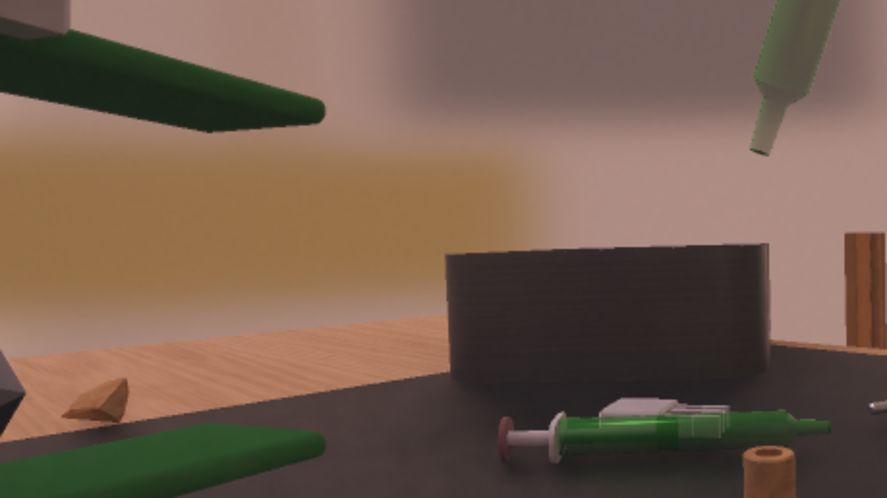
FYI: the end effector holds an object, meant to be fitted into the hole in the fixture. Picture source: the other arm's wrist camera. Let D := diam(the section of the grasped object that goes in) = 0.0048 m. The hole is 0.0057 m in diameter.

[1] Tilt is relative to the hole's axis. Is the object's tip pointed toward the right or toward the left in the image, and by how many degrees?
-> Toward the left, 19°
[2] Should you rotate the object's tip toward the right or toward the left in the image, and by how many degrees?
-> Toward the right, 19°
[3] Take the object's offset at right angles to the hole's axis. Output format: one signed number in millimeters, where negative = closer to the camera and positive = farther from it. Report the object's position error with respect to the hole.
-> -5
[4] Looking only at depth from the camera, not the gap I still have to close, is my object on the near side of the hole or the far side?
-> It's on the near side.
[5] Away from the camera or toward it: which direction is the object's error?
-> Toward the camera.
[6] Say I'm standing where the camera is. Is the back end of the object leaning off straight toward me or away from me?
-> Toward
